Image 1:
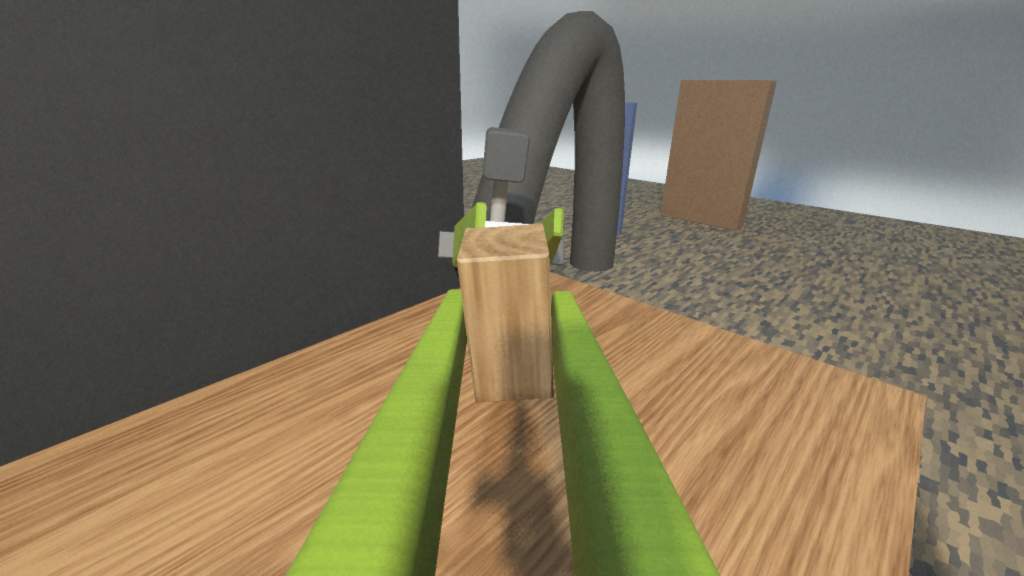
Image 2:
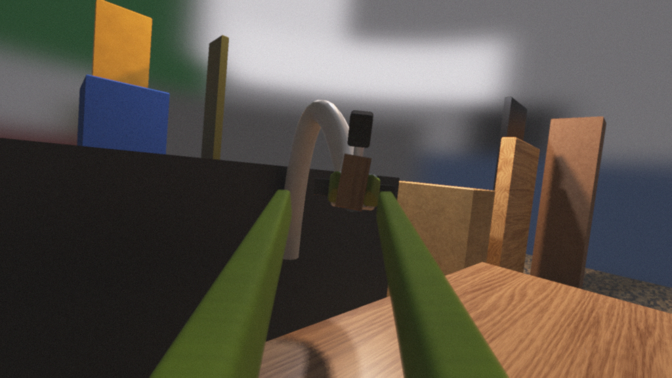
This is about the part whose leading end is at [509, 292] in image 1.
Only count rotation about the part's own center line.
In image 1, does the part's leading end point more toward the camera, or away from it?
Away
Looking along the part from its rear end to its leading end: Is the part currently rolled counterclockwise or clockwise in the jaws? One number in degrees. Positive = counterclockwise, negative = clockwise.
+5
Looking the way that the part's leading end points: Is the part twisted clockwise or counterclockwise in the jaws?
Counterclockwise
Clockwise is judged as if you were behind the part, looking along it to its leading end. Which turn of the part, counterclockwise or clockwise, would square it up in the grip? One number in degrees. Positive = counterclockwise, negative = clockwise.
-5
